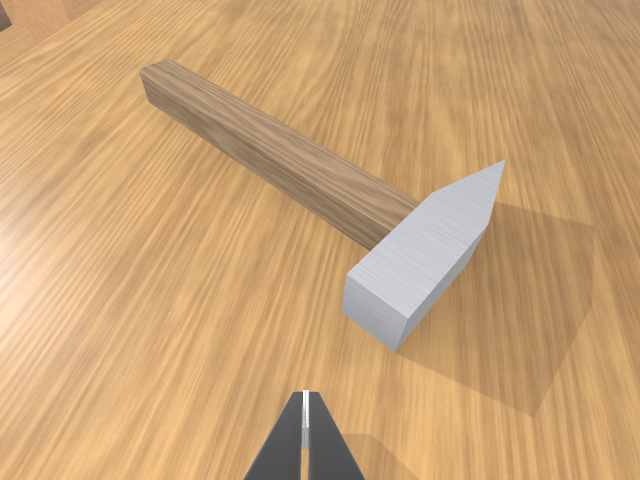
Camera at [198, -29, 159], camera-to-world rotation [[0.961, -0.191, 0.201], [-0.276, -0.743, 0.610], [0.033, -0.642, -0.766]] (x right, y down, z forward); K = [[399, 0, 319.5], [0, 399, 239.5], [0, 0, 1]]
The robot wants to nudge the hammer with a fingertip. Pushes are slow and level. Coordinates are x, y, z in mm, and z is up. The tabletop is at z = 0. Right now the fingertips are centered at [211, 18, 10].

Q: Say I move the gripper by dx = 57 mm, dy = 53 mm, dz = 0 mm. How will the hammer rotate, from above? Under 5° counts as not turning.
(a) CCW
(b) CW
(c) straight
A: c

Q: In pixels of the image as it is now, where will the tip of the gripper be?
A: [394, 256]

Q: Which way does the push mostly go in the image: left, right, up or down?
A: up

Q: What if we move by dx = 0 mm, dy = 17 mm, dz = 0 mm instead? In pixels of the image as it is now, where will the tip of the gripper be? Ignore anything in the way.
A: [295, 357]
